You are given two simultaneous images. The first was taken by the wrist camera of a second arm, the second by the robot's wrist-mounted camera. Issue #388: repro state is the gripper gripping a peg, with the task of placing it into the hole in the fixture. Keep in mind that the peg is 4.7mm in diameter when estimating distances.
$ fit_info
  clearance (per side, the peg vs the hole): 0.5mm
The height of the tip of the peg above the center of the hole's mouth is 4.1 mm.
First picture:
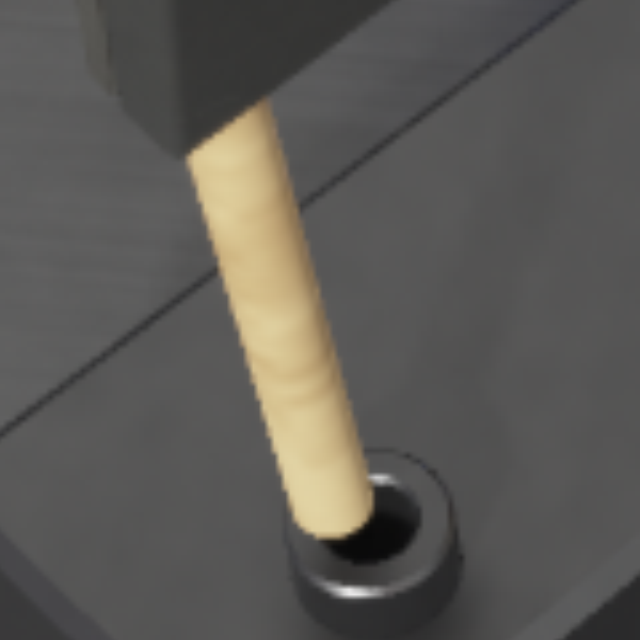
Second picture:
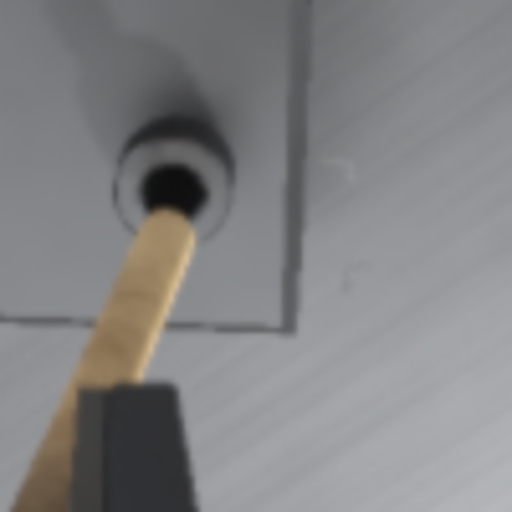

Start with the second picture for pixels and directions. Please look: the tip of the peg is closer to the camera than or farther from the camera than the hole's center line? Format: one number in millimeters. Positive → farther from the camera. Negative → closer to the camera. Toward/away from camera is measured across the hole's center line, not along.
+2.1

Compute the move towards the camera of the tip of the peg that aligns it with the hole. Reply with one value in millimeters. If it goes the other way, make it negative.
+2.1
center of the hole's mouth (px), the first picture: (368, 519)
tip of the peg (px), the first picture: (333, 503)
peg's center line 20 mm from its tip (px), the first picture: (274, 293)
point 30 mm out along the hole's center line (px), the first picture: (312, 230)
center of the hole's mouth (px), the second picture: (172, 195)
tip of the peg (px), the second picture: (167, 237)
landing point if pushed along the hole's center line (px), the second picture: (170, 217)
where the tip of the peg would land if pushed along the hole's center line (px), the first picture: (340, 539)
